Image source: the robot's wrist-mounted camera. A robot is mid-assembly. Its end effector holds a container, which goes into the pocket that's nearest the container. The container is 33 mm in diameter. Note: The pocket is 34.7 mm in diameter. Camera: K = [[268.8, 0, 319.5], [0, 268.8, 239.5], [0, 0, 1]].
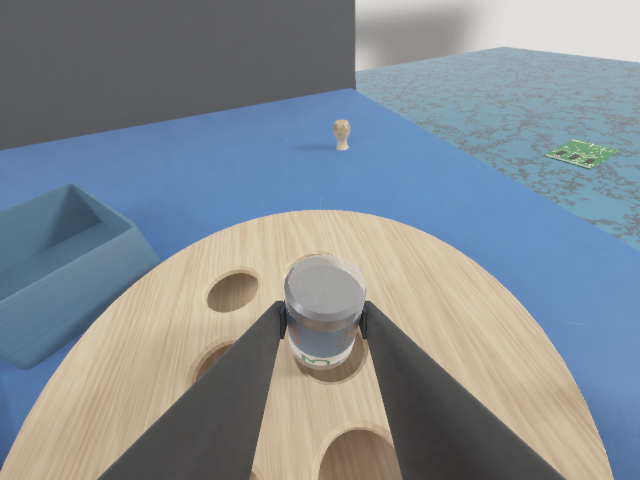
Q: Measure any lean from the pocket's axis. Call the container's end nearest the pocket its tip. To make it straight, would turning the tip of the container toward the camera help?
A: Yes

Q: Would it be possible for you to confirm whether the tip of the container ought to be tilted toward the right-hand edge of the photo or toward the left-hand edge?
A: It ought to be tilted toward the right-hand edge.

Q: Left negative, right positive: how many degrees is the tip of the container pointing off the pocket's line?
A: -7°

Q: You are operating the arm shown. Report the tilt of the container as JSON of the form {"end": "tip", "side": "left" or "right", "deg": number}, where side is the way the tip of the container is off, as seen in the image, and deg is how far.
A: {"end": "tip", "side": "left", "deg": 7}

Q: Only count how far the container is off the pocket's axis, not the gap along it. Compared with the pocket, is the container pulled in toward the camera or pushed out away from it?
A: Pushed out

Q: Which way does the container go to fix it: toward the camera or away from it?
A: Toward the camera, 3 mm.

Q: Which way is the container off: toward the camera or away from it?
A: Away from the camera, 3 mm.

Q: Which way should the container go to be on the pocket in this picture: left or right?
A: right

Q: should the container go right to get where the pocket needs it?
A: yes

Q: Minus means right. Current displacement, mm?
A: 4 mm
